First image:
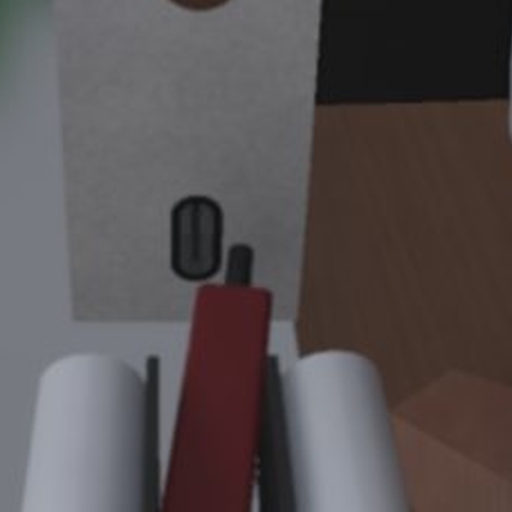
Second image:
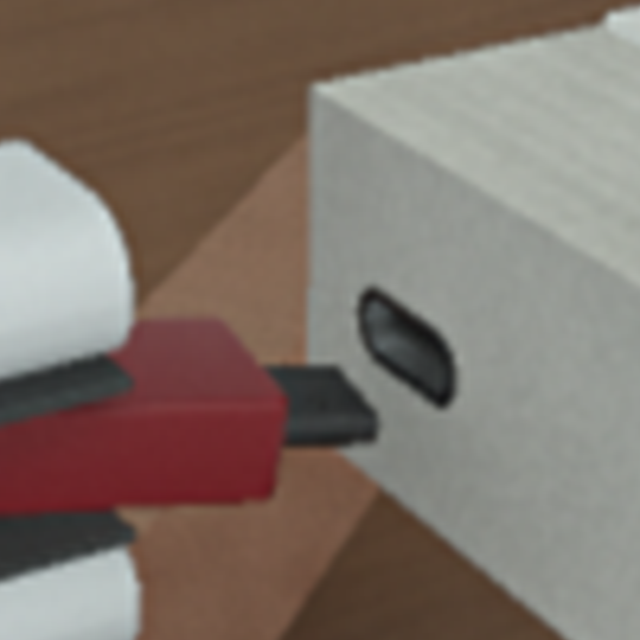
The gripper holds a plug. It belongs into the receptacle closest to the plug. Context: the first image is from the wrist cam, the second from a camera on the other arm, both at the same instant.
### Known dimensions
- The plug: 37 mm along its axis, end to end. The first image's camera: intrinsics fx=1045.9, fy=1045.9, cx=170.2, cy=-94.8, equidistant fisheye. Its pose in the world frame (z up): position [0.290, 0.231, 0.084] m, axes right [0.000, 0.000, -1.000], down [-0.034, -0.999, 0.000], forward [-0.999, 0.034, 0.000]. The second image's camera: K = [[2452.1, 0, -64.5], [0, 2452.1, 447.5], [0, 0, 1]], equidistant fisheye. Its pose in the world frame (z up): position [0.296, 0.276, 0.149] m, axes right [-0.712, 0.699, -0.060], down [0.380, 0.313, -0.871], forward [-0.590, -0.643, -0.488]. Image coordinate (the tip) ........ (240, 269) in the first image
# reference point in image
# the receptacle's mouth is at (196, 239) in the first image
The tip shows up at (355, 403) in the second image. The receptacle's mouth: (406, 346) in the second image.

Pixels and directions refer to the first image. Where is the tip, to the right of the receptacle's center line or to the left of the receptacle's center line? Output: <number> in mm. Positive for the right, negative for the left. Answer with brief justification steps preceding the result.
Tip at (240, 269), receptacle at (196, 239)
Gap along the axis ≈ 2.1 mm
Pushed straight in, it lands at (239, 256)
Its miss has a component of 41.7 px to the right
Scale that way ≈ 9.95 px/mm
Offset = 41.7 / 9.95 = 4.2 mm
Final answer: 4.2
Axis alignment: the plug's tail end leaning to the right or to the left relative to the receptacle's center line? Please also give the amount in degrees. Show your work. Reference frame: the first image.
Tip at (240, 269)
20 mm back along its center line: (219, 437)
If it were straight, that would be at (253, 412)
The difference has a component of 35.4 px to the left
At about 11.74 px/mm, that's 35.4 / 11.74 = 3.0 mm
Its tail end leans asin(3.0 / 20) = 9° that way, so its tip points to the right
Final answer: Left, 9°
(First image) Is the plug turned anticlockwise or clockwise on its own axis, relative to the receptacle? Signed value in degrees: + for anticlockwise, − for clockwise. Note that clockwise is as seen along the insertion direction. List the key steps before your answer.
Across its tip, its midline runs from (227, 268) to (252, 270)
Matched to the receptacle, that would run from (227, 268) to (252, 270)
So it's rolled about 0°
Final answer: 0
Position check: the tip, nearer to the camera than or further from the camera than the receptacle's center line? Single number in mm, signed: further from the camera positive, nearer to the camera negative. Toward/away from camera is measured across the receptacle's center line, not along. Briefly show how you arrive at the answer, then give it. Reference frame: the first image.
The first image: tip at (240, 269), receptacle at (196, 239)
The second image: tip at (355, 403), receptacle at (406, 346)
Let g be the gap along the axis, d the offset away from the first image's camera, and s the offset to the right in the first image
s ≈ 4.2 mm
In the first image it looks 3.2 mm out along the axis: 0.6 g + 0.8 d - 0.03 s = 3.2
In the second image it looks 3.9 mm out along the axis: 0.87 g + 0.44 d + 0.23 s = 3.9
Solving: g = 2.0 mm, d = 2.6 mm
Final answer: 2.6
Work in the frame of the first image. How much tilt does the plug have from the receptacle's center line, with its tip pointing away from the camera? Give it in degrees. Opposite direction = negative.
-10
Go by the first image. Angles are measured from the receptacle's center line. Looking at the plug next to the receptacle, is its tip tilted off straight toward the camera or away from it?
Its tip is tilted off toward the camera.
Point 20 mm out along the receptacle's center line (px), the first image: (201, 378)
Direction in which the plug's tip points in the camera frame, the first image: [0.14, -0.49, 0.86]
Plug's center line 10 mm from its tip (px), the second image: (202, 409)
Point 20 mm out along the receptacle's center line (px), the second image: (111, 426)
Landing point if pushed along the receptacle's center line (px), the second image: (384, 395)
